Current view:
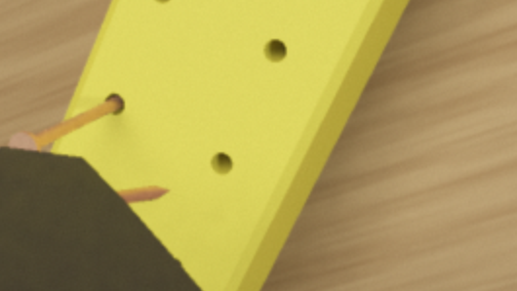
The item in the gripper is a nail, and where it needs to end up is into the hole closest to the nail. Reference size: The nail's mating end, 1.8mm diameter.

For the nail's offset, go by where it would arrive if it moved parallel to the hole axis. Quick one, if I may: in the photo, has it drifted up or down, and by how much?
Up, 2.4 mm
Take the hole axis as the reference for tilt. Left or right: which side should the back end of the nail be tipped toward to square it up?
Right
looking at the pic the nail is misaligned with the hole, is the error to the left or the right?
to the right
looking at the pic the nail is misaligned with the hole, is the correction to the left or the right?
to the left
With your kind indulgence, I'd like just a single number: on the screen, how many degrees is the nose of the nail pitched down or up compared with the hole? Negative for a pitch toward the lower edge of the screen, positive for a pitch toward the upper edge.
-6°
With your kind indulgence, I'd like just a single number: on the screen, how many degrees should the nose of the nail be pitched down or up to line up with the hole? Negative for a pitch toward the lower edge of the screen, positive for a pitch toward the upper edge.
+6°
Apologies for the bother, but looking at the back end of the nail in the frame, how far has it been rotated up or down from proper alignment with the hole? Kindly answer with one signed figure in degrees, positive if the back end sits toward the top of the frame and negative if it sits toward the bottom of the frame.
+6°
